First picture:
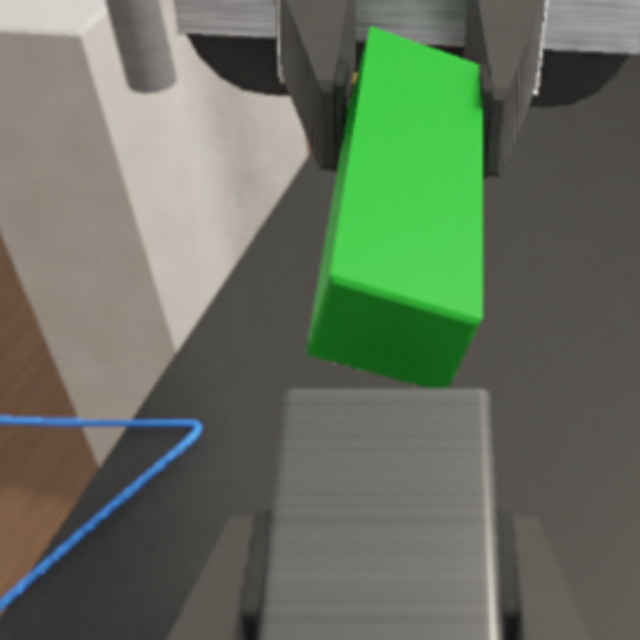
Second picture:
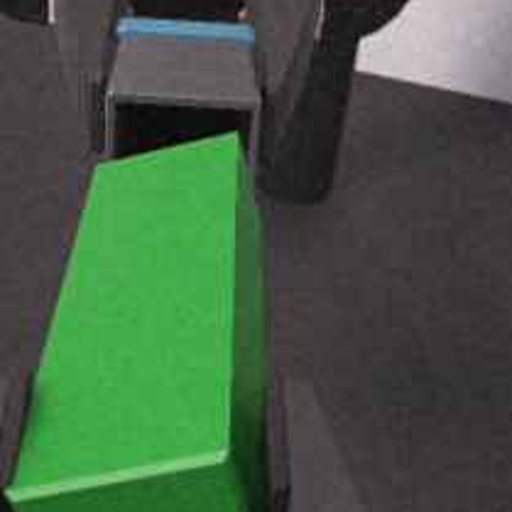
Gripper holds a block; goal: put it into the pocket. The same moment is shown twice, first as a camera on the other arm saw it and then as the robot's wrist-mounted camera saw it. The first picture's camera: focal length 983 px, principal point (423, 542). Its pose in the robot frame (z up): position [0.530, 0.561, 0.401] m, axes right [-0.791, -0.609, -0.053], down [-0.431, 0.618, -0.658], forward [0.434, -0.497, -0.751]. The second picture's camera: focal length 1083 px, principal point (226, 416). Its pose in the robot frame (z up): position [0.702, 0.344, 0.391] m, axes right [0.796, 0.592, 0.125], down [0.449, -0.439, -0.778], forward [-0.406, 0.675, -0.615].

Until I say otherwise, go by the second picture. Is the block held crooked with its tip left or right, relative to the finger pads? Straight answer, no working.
Right

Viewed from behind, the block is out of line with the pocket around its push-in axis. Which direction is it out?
Counterclockwise

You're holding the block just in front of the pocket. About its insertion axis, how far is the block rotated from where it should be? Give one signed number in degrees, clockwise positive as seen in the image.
-18°

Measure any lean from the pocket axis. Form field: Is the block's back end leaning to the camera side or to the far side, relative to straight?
The back end leans 4° to the far side.

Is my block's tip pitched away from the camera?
No.

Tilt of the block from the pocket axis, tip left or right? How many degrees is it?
Right, 2°

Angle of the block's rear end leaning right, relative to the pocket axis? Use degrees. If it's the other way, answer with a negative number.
-2

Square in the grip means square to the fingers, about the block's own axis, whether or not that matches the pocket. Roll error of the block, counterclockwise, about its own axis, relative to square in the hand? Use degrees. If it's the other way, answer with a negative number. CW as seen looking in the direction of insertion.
+16
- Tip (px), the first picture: (391, 340)
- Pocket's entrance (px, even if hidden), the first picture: (388, 436)
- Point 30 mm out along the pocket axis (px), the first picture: (392, 290)
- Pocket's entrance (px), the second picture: (181, 152)
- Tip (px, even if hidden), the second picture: (180, 191)
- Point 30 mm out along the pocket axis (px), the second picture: (179, 218)
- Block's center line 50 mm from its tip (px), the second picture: (158, 365)
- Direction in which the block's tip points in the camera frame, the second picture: [0.02, -0.59, 0.81]
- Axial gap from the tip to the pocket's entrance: 19.0 mm
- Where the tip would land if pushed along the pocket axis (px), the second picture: (181, 152)
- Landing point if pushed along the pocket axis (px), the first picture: (388, 436)

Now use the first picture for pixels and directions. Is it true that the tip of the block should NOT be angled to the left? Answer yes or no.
yes

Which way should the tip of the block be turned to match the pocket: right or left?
Right
